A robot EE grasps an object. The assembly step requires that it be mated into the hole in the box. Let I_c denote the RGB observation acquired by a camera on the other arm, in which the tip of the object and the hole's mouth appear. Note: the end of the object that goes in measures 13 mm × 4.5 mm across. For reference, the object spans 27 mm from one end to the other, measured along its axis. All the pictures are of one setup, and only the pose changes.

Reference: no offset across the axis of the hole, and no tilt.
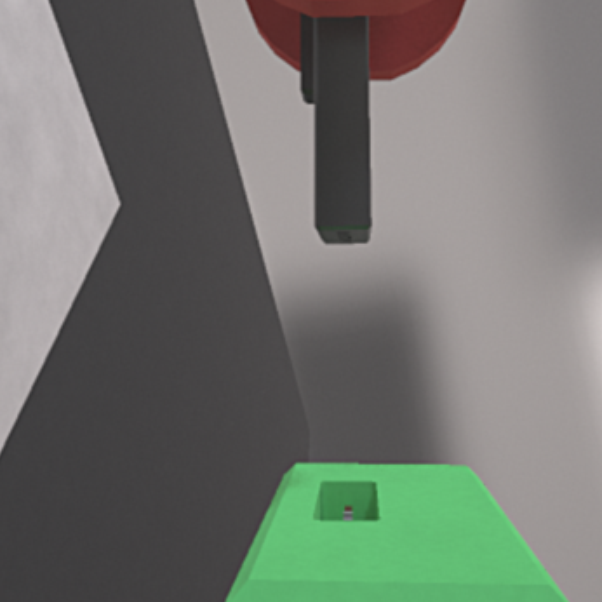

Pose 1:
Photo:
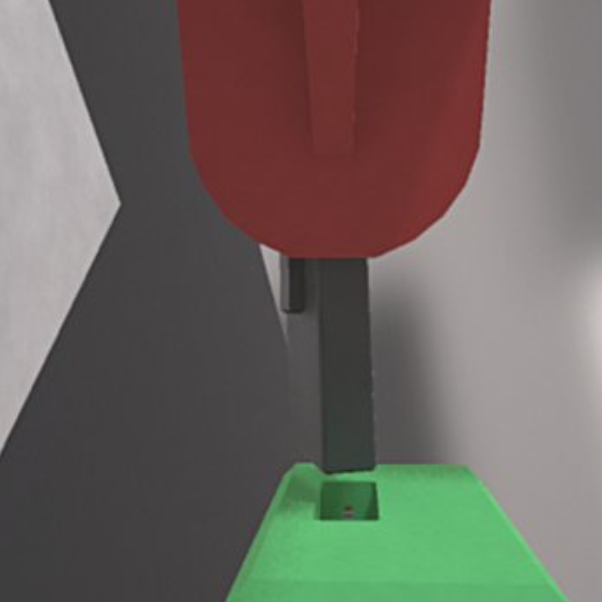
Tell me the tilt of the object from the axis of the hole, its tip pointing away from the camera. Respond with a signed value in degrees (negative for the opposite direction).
+1
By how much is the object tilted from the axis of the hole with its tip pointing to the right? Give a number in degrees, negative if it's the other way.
+1
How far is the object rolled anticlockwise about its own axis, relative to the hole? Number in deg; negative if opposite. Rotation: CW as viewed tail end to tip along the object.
+17

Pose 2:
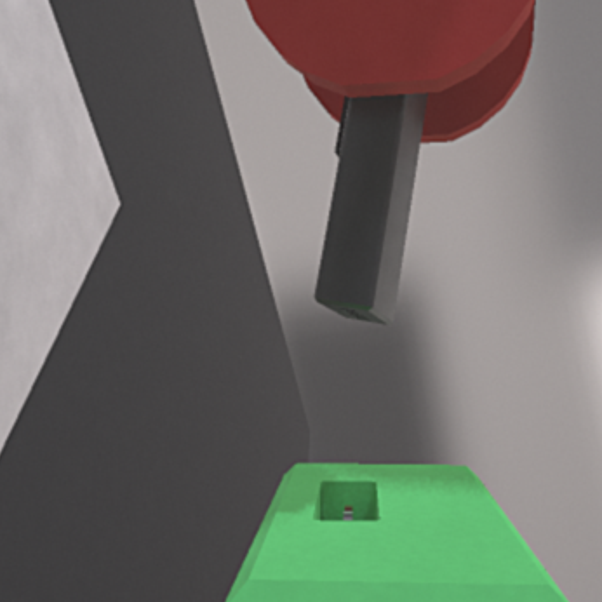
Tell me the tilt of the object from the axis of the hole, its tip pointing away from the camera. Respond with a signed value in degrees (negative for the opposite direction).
-4
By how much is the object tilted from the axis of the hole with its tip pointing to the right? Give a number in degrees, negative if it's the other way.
-10
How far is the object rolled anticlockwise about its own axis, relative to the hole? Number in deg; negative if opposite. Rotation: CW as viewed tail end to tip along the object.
-9

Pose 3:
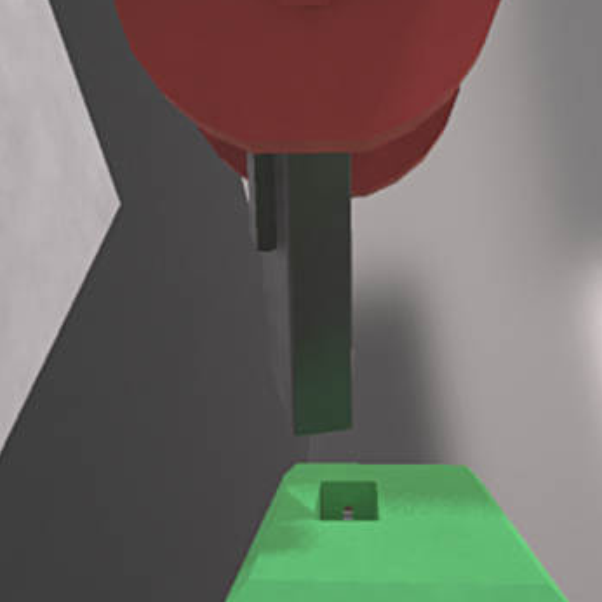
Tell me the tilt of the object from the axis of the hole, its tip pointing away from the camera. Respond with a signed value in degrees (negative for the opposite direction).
+25
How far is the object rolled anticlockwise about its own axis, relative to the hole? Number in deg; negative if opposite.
+15

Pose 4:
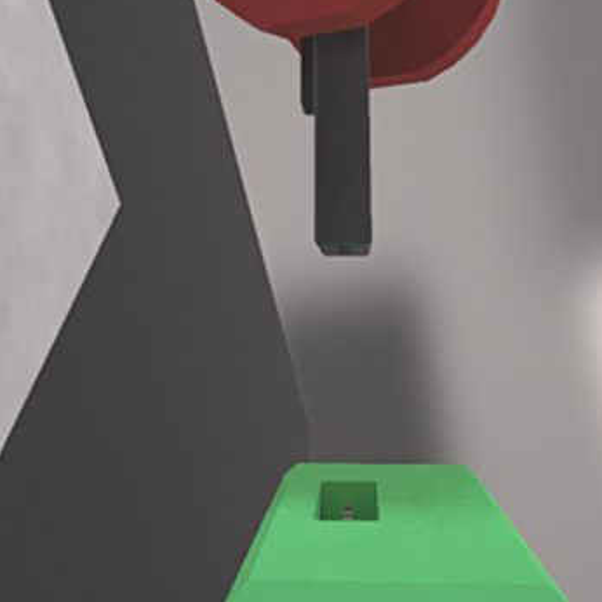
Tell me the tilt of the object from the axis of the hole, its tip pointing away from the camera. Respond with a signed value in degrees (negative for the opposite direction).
0
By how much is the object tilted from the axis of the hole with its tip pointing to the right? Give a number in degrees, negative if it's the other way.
0
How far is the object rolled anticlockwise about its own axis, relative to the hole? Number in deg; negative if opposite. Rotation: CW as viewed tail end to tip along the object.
0

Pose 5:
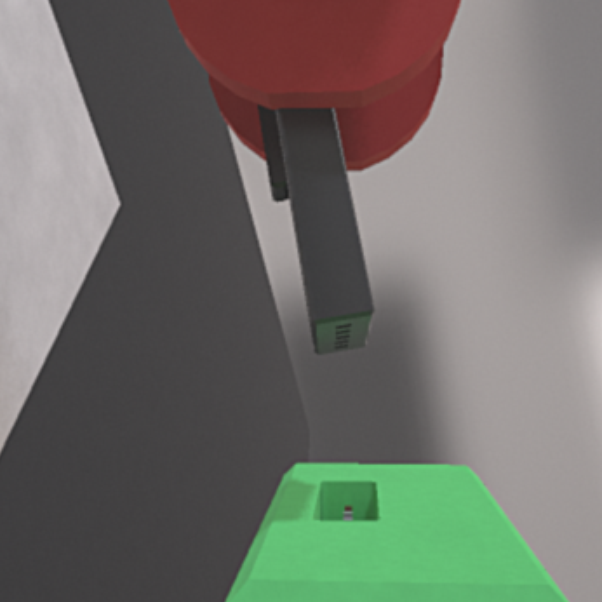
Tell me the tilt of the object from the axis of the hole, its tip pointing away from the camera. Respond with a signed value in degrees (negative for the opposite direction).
-12
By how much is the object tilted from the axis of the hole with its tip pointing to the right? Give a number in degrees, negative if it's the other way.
+10
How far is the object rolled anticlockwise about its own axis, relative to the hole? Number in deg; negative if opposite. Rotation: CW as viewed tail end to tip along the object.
+3

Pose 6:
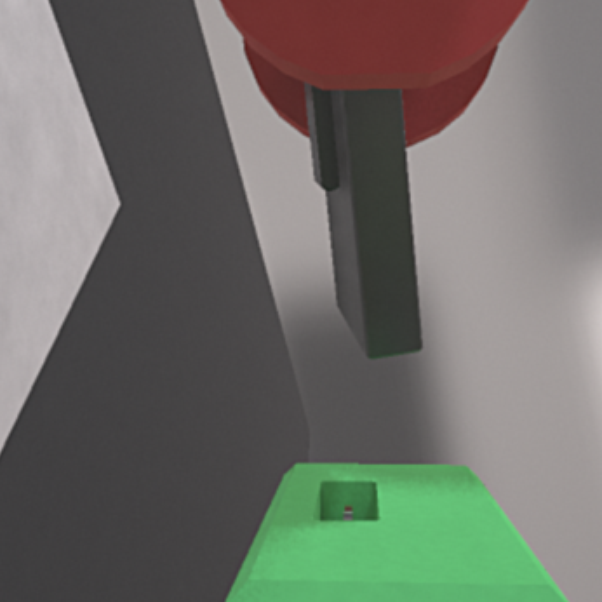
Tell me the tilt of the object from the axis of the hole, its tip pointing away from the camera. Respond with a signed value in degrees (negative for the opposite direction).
+20
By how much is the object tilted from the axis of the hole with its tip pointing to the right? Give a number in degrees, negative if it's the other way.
+4
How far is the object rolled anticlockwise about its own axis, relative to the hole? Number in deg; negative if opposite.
+11

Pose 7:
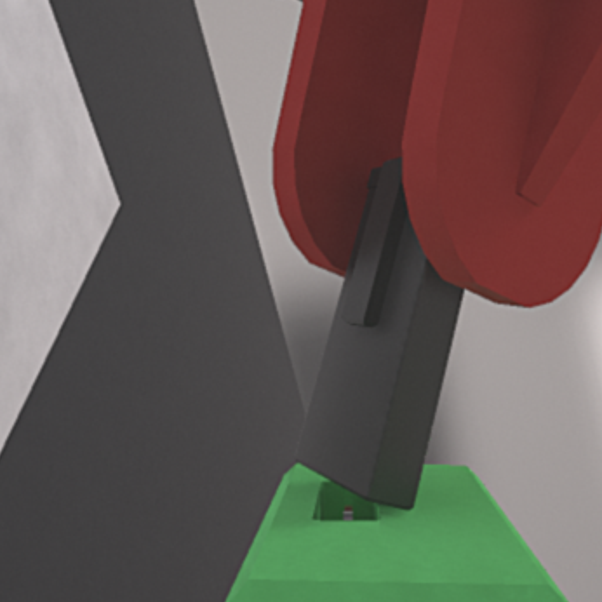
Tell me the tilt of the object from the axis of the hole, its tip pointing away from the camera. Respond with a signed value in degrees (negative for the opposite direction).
-5
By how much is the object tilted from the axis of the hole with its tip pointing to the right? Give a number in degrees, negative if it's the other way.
-16
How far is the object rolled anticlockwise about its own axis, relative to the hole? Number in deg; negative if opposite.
+29
